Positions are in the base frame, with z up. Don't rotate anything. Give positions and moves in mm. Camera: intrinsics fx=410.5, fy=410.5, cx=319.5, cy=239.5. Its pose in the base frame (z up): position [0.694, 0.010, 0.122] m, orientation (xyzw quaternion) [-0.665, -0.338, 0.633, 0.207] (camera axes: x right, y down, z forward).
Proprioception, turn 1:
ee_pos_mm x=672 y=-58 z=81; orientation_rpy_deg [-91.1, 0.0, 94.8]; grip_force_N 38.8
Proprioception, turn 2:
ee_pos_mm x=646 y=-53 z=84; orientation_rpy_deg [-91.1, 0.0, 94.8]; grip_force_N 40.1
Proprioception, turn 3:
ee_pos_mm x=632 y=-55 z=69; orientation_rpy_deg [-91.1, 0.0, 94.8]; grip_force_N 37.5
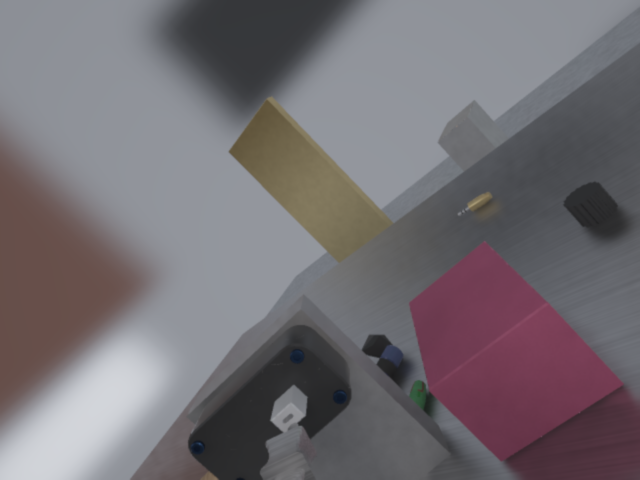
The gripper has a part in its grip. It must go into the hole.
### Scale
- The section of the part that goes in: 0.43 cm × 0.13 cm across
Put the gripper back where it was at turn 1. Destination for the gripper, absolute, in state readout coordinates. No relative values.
x=672 y=-58 z=81

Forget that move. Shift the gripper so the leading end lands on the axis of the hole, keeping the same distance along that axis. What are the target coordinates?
x=632 y=-55 z=72

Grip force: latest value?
37.5 N
